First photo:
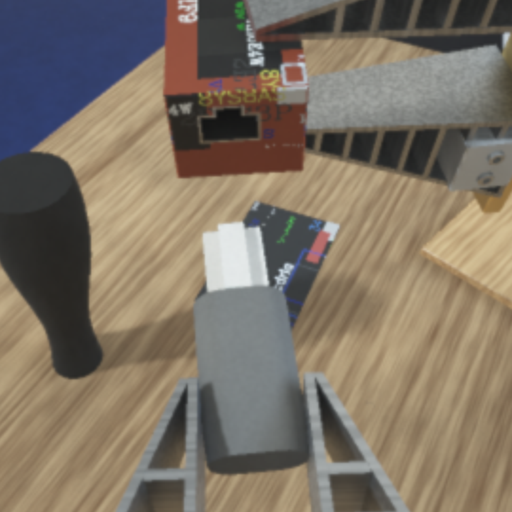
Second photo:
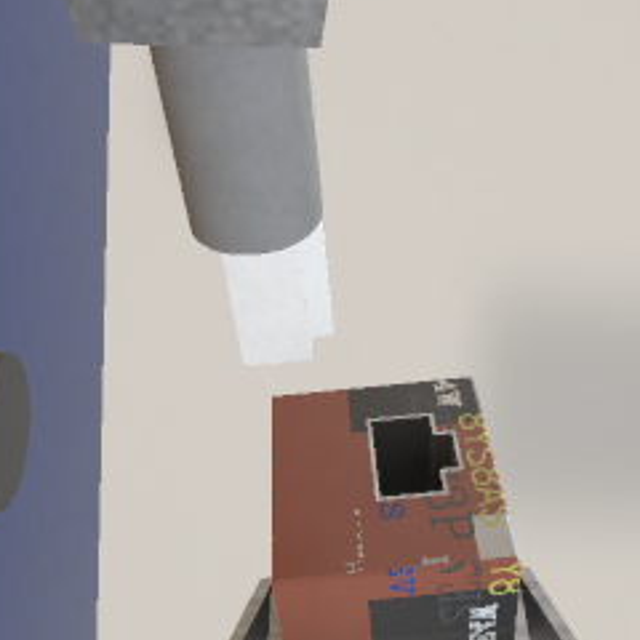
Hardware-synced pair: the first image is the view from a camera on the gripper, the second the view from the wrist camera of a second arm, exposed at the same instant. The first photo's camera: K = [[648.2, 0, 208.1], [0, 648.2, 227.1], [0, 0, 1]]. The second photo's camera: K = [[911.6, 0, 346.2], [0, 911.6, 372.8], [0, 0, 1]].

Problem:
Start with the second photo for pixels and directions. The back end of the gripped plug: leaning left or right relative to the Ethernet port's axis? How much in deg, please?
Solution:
0°
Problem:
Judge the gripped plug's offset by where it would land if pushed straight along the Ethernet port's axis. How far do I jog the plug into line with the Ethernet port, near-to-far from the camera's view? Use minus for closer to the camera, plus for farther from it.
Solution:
-1 mm
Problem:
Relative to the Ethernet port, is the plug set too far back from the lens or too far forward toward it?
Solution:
Too far back from the lens, 1 mm.
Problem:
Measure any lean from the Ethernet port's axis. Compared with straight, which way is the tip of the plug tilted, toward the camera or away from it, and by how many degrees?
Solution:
Away from the camera, 4°
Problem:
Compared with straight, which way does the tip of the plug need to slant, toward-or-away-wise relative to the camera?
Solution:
Toward the camera
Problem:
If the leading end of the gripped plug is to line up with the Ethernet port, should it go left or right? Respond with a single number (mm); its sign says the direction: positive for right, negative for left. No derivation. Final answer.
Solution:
+12
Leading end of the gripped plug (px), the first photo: (231, 238)
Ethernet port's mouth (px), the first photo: (229, 128)
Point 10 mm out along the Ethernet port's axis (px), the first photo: (231, 164)
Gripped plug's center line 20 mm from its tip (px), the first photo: (241, 324)
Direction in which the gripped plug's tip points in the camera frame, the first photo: [-0.08, -0.80, 0.59]
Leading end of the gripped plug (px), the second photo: (277, 325)
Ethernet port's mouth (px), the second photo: (405, 455)
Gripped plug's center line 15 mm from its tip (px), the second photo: (257, 198)
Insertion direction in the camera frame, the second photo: [0.07, 0.76, 0.65]
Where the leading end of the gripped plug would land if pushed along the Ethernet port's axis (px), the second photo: (298, 460)
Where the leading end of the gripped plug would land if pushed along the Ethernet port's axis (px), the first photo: (228, 167)
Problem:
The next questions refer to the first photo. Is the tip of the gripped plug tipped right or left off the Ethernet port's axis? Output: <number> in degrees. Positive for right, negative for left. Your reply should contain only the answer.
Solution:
-4
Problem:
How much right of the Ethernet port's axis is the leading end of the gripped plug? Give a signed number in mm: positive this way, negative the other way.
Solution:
-1
